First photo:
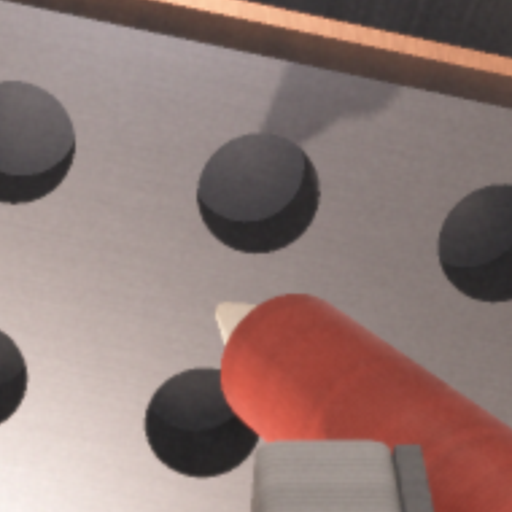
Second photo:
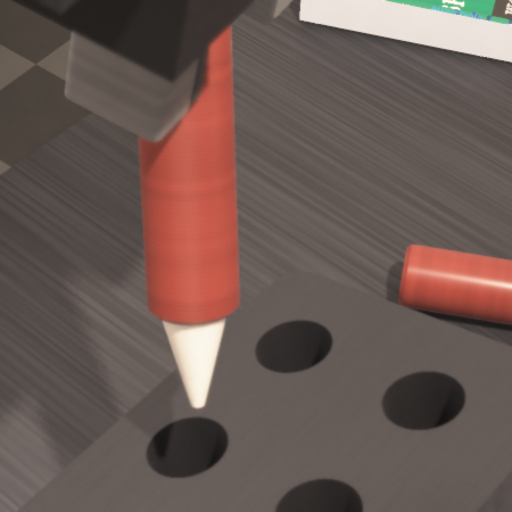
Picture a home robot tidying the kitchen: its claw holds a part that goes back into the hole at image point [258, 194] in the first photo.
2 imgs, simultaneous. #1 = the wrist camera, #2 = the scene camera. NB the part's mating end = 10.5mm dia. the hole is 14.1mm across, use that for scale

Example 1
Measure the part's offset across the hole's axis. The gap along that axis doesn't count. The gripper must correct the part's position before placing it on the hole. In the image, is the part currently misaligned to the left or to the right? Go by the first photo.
To the left

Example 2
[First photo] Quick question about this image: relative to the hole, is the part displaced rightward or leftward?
It's displaced leftward.

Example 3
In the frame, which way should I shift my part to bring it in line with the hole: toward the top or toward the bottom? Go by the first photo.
top

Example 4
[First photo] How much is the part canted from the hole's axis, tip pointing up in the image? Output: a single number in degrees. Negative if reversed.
+1

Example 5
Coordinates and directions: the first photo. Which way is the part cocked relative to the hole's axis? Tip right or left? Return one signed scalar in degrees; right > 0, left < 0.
-17

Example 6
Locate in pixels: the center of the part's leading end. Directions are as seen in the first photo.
[224, 311]

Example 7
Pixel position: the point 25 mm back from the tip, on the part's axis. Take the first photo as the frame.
[320, 388]

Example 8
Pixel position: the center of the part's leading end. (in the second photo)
[197, 404]

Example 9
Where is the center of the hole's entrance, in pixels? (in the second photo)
[187, 446]

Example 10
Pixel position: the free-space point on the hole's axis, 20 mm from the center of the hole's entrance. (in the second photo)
[160, 357]

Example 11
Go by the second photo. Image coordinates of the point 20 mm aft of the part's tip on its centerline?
[192, 286]

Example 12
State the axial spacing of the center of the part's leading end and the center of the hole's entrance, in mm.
17

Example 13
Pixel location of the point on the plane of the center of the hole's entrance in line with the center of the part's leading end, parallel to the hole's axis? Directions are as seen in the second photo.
[219, 479]

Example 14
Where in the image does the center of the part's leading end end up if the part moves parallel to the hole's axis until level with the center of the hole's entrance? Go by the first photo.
[215, 271]

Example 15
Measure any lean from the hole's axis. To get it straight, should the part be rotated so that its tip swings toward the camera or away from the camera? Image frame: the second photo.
Away from the camera

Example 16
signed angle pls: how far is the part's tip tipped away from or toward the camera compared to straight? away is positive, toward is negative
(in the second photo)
-12°
